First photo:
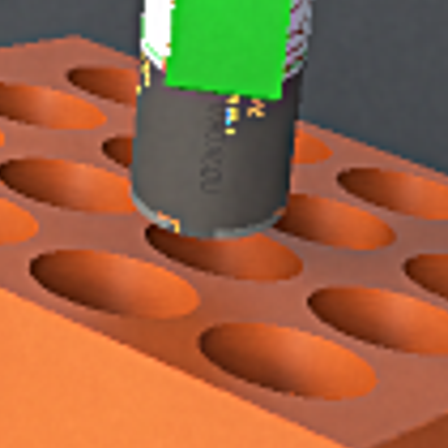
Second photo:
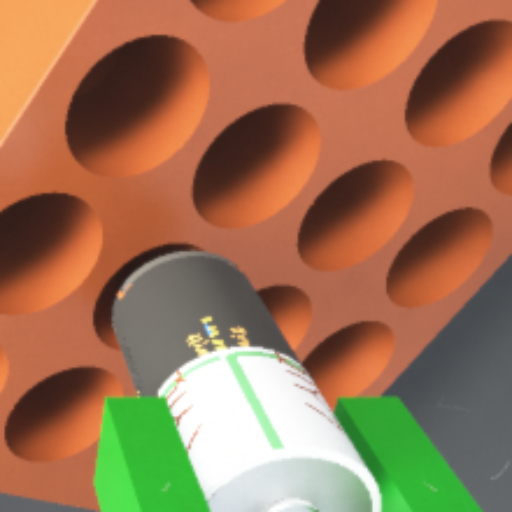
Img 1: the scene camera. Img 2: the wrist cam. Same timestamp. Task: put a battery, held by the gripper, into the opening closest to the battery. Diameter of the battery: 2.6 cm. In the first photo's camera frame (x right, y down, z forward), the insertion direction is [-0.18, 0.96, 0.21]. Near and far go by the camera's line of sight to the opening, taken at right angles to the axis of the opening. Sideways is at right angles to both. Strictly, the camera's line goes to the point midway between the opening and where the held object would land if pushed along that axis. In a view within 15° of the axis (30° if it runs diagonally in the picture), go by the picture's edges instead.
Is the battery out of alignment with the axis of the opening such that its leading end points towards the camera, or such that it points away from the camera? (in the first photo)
away
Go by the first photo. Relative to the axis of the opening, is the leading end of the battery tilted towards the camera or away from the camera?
away
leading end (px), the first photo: (208,194)
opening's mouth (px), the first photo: (223,249)
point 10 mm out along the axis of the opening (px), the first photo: (236,191)
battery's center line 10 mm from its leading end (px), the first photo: (213,142)
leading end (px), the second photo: (182,309)
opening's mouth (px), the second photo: (155,299)
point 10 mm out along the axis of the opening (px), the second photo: (183,332)
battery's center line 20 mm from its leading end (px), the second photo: (216,379)
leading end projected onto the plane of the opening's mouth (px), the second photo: (157,281)
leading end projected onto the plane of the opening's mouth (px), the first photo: (197,244)
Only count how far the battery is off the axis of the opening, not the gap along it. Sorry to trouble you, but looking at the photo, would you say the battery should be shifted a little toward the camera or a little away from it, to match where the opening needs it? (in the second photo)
away
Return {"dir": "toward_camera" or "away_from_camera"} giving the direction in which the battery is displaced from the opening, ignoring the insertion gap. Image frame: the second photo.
{"dir": "toward_camera"}
